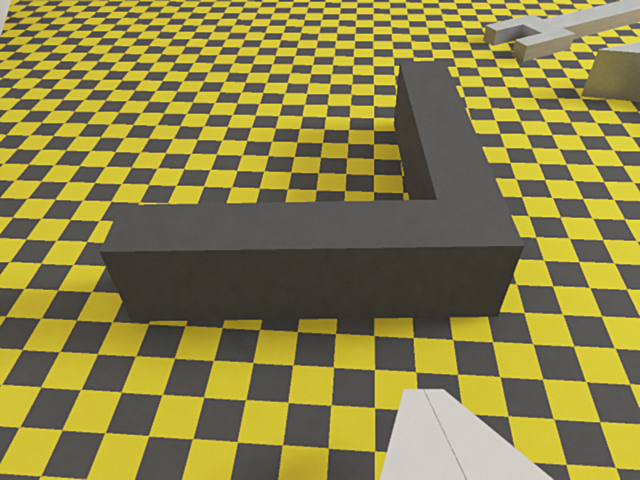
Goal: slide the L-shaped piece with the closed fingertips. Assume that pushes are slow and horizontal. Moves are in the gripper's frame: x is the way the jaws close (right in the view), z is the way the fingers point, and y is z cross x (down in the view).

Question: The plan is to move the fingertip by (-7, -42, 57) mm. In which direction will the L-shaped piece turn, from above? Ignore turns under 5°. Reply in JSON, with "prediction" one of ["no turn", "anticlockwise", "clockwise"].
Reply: {"prediction": "no turn"}
